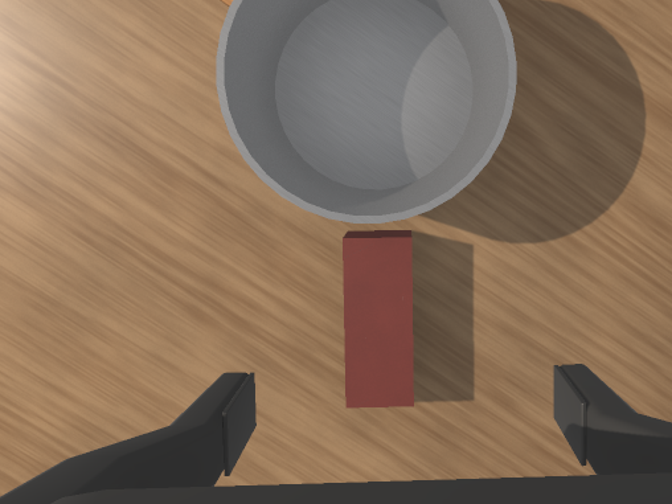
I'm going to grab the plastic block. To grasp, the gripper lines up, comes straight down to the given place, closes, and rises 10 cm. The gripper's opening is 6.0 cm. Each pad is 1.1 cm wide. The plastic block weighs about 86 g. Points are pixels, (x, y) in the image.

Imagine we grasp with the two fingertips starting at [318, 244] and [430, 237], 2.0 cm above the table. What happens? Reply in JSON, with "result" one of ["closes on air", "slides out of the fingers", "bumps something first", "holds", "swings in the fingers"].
{"result": "holds"}
